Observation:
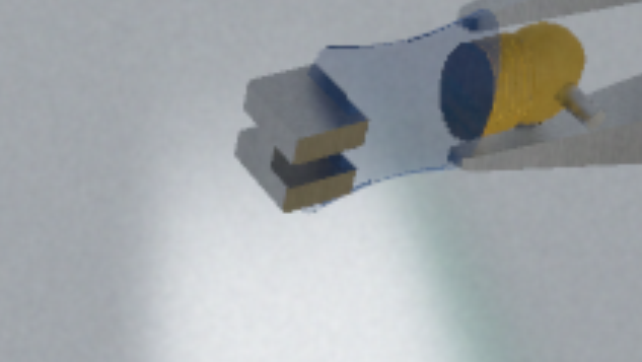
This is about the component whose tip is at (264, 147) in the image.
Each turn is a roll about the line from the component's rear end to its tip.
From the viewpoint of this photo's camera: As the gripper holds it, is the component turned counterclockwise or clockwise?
clockwise
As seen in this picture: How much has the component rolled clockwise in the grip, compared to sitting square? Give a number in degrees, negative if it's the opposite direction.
16
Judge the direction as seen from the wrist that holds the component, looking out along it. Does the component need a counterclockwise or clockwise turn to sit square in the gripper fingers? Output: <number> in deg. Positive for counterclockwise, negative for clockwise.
-16
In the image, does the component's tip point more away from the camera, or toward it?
toward
